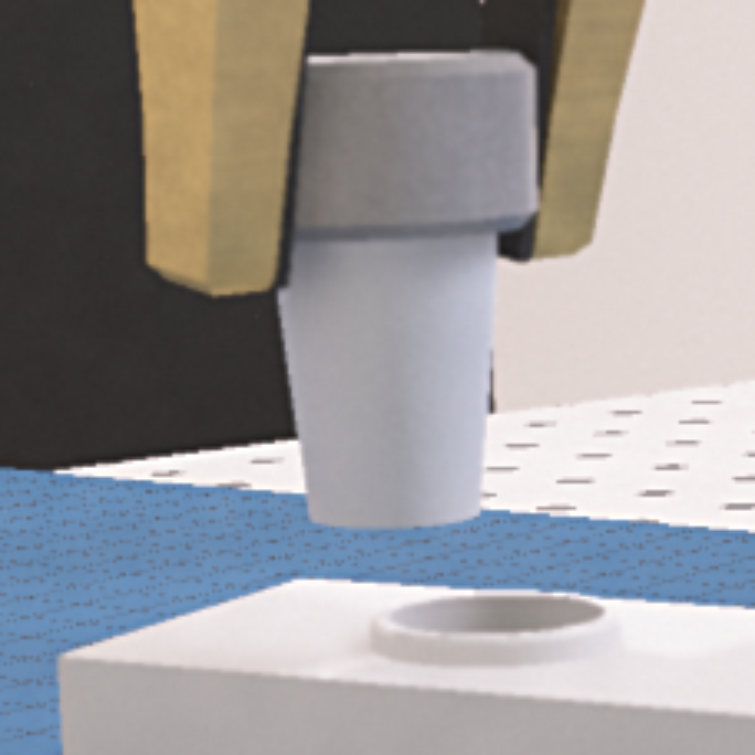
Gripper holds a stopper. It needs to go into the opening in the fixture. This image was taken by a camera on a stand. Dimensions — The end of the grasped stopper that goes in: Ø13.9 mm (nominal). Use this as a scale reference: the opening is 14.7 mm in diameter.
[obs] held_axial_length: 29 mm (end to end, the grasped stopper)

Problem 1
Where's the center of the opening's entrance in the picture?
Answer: (496, 613)
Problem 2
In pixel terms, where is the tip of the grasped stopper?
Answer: (394, 514)
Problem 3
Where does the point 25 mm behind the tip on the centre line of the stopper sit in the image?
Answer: (381, 122)
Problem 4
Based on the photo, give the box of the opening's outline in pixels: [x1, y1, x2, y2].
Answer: [388, 593, 605, 634]
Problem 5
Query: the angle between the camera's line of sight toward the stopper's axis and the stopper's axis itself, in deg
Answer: 81°
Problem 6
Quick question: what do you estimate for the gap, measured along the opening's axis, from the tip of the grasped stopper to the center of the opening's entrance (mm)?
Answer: 8.2 mm
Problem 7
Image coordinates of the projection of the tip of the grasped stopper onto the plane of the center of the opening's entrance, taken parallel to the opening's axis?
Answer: (399, 639)
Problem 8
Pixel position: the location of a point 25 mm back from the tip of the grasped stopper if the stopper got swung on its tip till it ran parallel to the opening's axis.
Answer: (380, 122)
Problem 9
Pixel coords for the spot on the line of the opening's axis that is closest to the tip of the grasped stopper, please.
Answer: (492, 492)
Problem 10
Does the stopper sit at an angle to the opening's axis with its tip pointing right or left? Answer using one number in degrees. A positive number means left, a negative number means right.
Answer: 0
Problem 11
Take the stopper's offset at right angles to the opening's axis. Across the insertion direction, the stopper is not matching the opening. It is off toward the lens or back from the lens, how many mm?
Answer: Toward the lens, 7.8 mm.
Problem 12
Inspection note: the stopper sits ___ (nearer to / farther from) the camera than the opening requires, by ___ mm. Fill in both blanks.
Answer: Nearer to, 7.8 mm
